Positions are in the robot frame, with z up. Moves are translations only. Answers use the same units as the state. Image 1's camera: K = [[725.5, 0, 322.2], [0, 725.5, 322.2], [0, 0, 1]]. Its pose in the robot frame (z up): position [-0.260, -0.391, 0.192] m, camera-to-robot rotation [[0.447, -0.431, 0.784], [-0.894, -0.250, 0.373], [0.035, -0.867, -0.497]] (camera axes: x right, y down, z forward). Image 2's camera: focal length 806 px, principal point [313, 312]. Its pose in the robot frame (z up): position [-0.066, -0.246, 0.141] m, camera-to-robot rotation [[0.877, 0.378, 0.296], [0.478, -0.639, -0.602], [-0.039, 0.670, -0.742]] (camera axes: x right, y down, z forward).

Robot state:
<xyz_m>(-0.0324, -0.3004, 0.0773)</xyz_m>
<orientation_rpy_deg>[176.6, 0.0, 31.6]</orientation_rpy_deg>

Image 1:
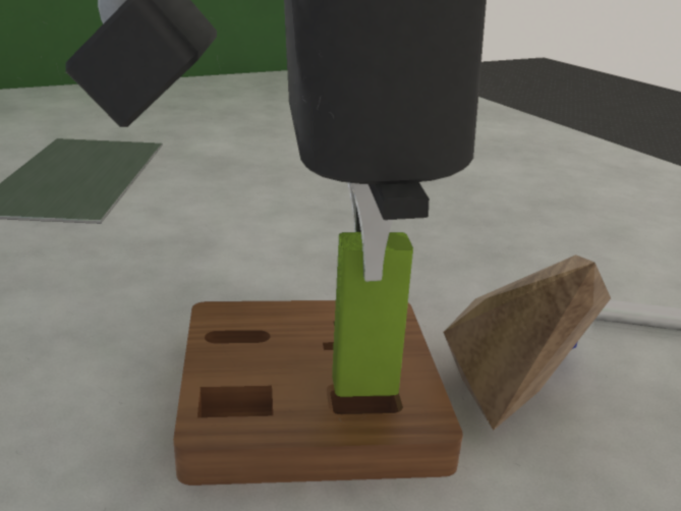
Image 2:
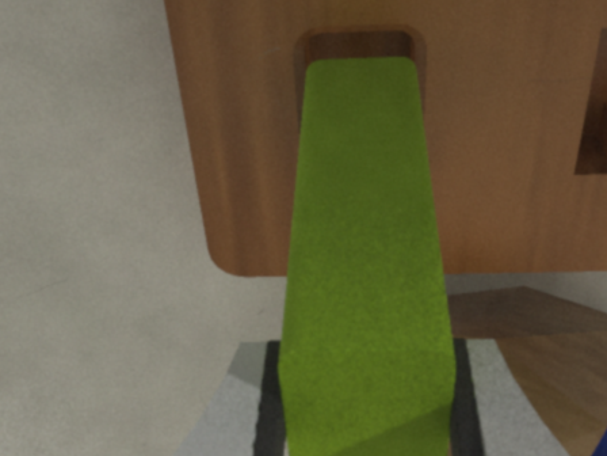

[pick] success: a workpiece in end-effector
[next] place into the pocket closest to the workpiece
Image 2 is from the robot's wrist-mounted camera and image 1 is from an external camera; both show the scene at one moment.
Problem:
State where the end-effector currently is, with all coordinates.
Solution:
(-0.0324, -0.3004, 0.0773)
